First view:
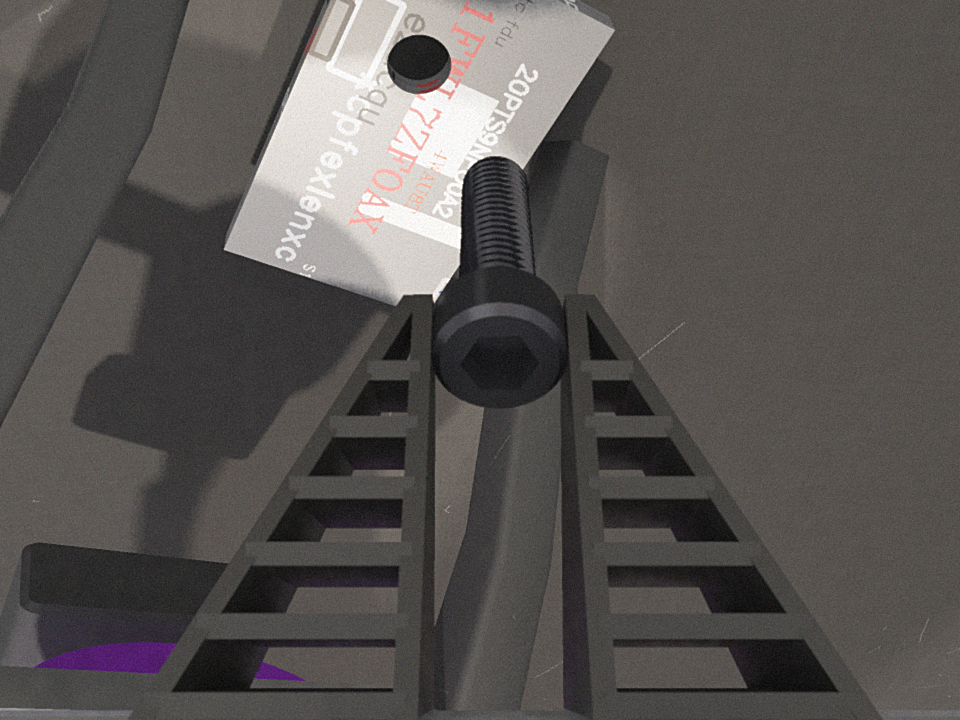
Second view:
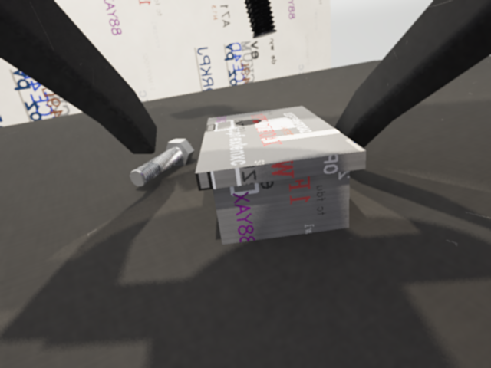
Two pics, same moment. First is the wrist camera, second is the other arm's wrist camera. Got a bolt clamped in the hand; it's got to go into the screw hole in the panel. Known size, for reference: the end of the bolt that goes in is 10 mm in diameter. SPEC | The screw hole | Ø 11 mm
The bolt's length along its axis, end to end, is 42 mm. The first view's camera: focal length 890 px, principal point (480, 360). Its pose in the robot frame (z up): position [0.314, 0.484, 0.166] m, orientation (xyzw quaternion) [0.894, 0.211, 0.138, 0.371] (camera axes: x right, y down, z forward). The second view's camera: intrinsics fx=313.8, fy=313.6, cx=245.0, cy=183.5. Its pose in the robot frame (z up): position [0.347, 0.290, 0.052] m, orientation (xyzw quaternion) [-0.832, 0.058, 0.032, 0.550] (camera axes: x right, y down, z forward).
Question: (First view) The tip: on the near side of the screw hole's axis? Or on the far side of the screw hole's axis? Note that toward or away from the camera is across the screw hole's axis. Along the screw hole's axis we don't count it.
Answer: far side
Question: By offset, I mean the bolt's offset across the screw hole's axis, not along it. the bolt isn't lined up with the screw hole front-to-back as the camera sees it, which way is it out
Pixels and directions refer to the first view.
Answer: back, away from the camera
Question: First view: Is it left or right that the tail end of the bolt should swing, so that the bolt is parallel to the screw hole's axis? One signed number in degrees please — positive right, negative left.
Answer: +4
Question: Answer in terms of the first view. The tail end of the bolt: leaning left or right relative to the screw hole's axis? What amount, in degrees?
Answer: left, 4°
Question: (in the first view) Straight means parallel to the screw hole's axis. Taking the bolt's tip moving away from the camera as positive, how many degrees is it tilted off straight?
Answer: 8°
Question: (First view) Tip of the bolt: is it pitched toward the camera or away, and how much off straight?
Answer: Away, 8°
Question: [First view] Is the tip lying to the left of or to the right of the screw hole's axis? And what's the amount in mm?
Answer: right, 9 mm
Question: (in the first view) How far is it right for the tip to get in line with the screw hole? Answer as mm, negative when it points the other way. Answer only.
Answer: -9
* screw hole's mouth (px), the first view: (419, 65)
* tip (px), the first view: (494, 184)
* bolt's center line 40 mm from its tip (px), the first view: (499, 351)
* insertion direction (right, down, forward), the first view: [-0.09, -0.72, 0.69]
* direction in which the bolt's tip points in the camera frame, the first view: [0.00, -0.63, 0.78]
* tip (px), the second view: (264, 35)
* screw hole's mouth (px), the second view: (248, 122)
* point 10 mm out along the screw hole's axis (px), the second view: (245, 97)
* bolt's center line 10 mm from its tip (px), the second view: (258, 6)
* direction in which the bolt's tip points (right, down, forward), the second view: [0.26, 0.91, 0.33]
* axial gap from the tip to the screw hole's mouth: 32 mm
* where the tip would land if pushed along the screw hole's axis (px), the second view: (271, 118)
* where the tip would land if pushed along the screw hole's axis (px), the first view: (476, 78)
